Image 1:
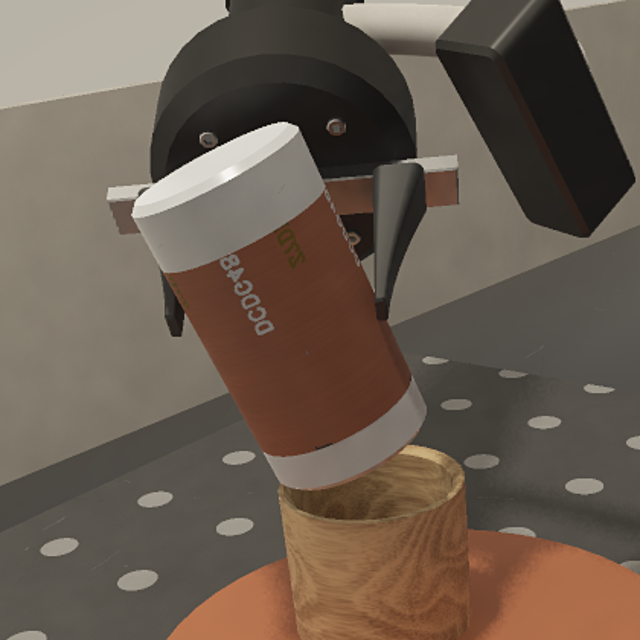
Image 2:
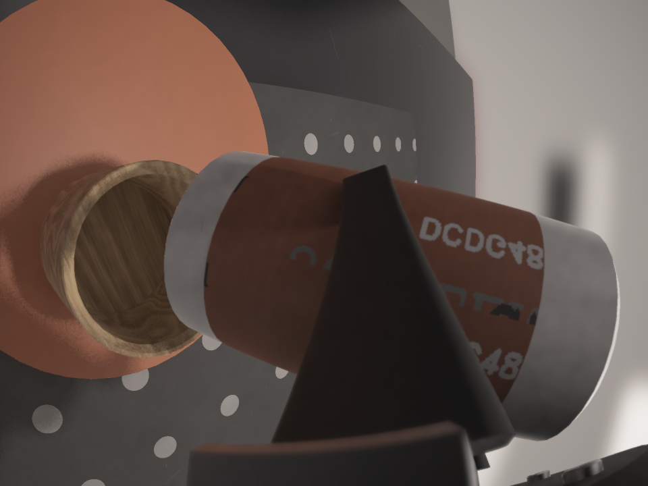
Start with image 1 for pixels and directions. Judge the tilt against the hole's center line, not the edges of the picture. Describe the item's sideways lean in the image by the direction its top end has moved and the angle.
Left, 19.3°
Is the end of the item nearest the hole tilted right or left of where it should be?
right
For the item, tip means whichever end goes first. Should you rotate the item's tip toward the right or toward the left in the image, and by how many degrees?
Toward the left, 19.3°
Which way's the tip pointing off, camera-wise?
Away from the camera.
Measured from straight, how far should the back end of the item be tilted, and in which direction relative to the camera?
2.2°, away from the camera
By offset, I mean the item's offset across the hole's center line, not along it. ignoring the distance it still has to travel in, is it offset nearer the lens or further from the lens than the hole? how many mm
nearer the lens, 11.3 mm
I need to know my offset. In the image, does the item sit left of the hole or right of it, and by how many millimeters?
Left of it, 4.0 mm
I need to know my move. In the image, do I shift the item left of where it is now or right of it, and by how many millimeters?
Right of it, 4.0 mm
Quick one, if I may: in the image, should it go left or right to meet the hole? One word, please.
right
